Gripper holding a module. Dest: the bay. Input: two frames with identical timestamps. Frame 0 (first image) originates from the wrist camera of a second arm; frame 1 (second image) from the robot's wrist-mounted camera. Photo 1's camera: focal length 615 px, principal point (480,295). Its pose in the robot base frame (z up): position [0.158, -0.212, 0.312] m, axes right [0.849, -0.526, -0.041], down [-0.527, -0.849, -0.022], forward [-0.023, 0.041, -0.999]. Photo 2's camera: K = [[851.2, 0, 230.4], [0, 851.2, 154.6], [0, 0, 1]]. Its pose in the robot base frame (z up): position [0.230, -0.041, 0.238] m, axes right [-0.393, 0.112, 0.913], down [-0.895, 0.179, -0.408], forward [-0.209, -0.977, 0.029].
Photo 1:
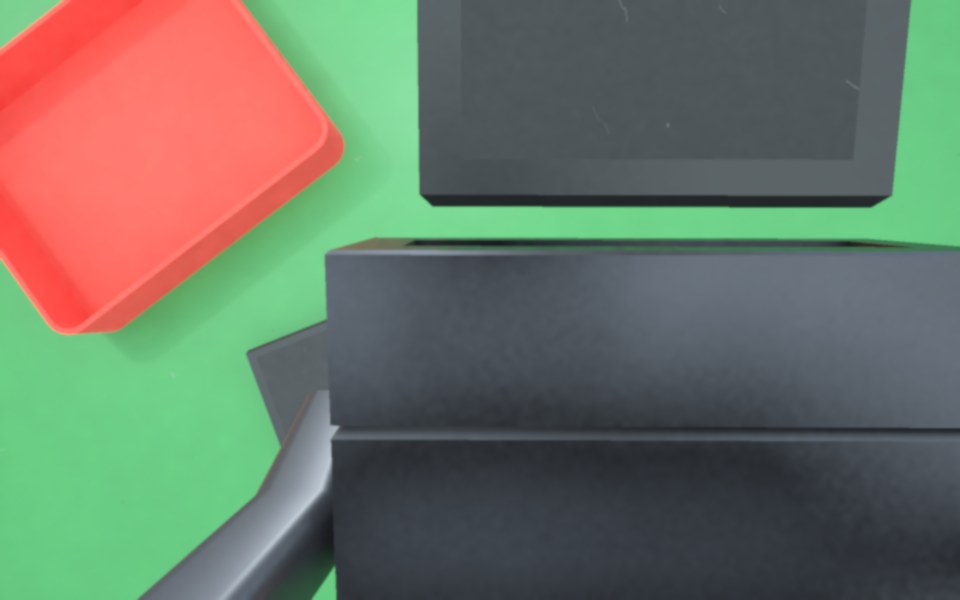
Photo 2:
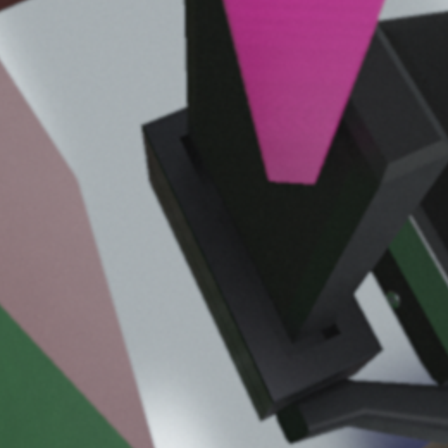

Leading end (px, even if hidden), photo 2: (256,226)
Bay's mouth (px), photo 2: (256,231)
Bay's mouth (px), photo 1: (643,243)
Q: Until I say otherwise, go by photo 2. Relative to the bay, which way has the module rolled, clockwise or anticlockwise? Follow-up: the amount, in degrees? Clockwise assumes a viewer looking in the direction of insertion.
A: 0°
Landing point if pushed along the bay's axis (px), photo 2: (255,231)
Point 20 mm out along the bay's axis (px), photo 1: (650,59)
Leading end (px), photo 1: (643,207)
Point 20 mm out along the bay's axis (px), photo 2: (263,198)
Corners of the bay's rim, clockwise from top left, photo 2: (178,137), (228,116), (341,333), (287,359)
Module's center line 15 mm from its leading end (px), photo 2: (261,201)
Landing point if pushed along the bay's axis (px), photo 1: (642,243)
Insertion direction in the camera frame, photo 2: [-0.04, 0.39, 0.92]
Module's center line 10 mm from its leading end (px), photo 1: (647,116)
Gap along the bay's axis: 4.0 mm
